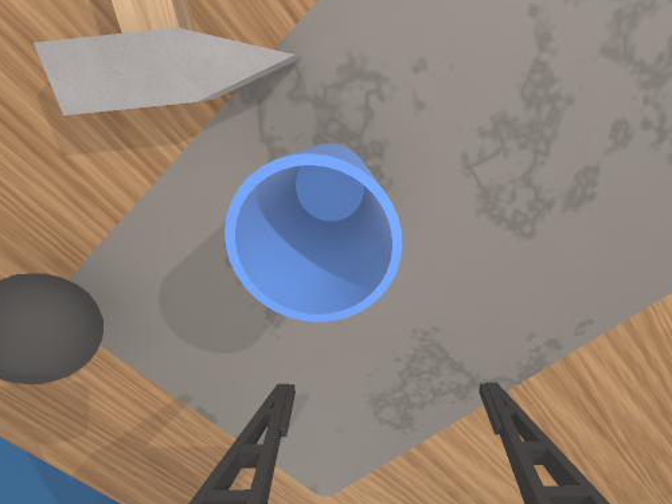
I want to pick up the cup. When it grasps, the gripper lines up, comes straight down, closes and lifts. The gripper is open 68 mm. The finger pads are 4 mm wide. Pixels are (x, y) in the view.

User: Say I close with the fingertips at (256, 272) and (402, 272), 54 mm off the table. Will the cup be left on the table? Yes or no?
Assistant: Yes
